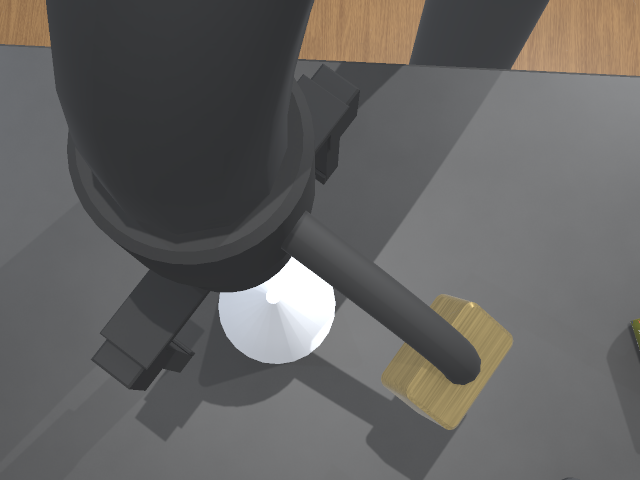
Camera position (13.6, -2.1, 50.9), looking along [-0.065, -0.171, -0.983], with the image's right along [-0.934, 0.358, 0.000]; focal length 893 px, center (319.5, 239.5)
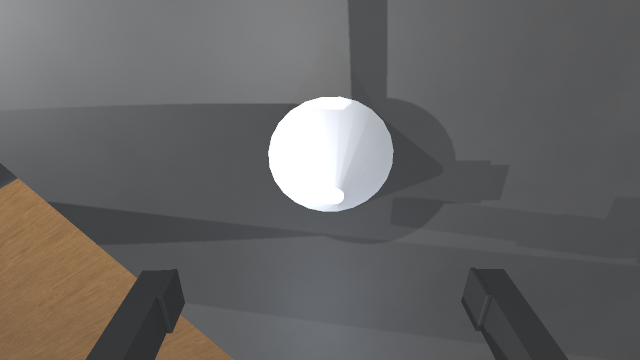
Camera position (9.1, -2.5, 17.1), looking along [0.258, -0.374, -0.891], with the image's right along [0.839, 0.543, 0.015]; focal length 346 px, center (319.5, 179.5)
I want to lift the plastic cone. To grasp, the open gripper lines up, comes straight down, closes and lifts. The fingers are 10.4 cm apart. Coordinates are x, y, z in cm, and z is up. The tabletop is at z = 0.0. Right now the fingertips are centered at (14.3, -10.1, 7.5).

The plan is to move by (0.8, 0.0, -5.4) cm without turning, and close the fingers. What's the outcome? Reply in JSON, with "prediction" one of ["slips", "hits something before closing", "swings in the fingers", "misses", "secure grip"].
{"prediction": "slips"}

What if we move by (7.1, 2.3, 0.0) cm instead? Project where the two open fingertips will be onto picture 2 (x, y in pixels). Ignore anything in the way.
(375, 320) and (636, 318)

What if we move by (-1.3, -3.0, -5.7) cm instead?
(173, 234) and (368, 234)

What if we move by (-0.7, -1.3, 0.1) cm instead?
(149, 301) and (428, 299)
